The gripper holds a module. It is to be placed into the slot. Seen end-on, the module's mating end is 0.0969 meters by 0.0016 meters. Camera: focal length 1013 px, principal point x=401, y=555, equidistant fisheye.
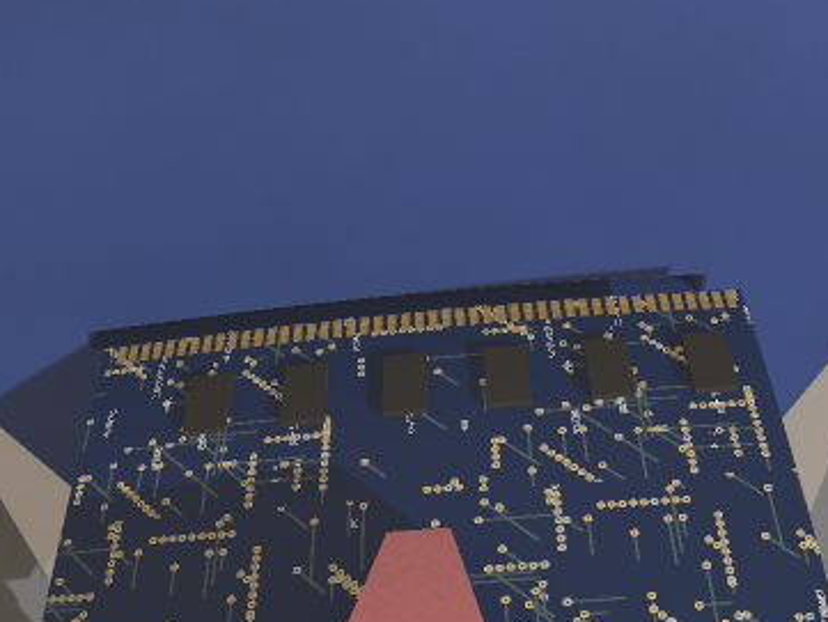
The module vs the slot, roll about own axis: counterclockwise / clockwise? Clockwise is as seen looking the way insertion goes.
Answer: counterclockwise
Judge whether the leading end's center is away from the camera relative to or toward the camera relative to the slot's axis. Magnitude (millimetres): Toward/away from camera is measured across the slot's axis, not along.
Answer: toward, 5 mm
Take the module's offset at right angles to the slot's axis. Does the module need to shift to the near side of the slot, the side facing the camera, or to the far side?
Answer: far
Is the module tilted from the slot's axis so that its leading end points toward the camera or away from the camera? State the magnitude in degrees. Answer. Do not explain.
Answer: toward, 1 deg
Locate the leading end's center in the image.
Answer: x=416, y=314
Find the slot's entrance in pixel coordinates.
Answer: x=394, y=307
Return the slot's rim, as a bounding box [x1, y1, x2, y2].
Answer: [86, 276, 701, 352]
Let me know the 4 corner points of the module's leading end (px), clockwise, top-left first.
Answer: x=121, y=345, x=724, y=289, x=723, y=297, x=124, y=352
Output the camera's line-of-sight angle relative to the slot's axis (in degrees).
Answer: 41 deg
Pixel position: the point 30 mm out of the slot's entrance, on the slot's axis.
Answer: x=408, y=450
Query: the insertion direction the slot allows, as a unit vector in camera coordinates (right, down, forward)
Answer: [-0.07, -0.82, 0.58]
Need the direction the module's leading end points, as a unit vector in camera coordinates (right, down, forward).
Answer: [0.00, -0.83, 0.56]
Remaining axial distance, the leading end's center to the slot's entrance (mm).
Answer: 8 mm
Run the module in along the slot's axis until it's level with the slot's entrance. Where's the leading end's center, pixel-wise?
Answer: x=412, y=282
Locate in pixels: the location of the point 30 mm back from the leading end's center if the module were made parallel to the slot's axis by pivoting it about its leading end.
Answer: x=434, y=469
